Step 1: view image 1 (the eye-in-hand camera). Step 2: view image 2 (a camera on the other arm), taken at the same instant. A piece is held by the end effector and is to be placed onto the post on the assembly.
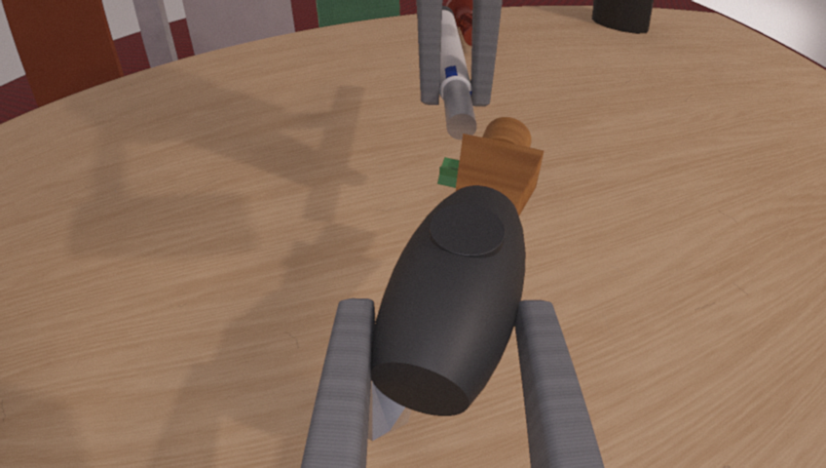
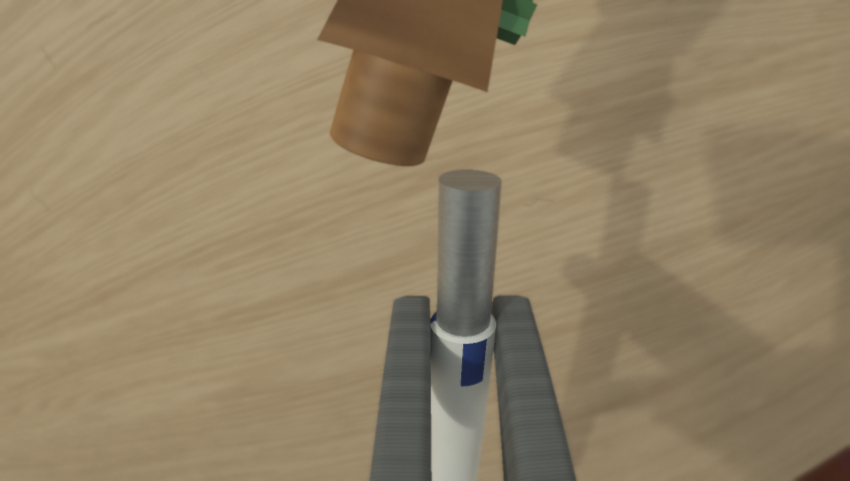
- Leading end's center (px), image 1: (507, 137)
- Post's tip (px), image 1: (461, 127)
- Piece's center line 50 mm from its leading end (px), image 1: (468, 255)
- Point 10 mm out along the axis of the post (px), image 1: (464, 144)
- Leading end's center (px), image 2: (377, 146)
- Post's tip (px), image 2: (470, 179)
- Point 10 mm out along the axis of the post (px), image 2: (472, 111)
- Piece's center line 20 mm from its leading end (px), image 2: (421, 10)
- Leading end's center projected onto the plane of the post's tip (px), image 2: (378, 178)
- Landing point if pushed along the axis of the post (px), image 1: (505, 129)
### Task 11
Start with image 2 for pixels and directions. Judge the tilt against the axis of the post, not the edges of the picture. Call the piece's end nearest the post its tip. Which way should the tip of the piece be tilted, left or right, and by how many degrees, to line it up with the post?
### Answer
Right, 18 degrees
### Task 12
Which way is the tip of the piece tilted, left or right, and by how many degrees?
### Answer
Left, 18 degrees
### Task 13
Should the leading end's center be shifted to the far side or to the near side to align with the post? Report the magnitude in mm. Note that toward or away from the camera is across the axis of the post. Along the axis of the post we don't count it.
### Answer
Near side, 0.3 mm
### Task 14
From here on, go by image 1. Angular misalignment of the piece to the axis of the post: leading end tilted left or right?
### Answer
Right
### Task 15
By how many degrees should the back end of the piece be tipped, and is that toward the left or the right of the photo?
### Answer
18°, toward the right.
